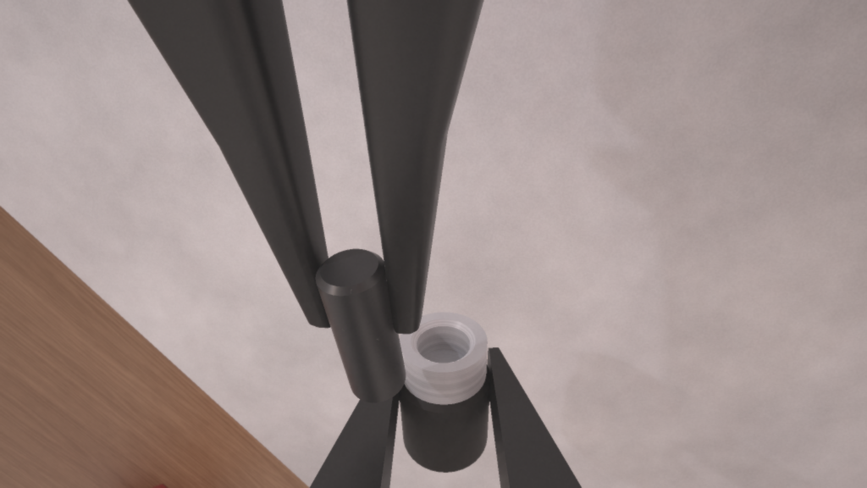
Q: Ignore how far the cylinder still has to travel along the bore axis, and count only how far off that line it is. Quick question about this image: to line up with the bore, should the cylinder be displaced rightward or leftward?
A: It should be displaced rightward.
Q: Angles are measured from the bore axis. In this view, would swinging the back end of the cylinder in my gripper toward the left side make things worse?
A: Yes
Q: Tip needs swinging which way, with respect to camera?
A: Toward the camera.
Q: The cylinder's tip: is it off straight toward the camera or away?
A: Away, by 7.8°.
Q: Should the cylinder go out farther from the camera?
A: Yes
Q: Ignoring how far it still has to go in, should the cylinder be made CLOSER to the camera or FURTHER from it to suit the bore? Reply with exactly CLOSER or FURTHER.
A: FURTHER
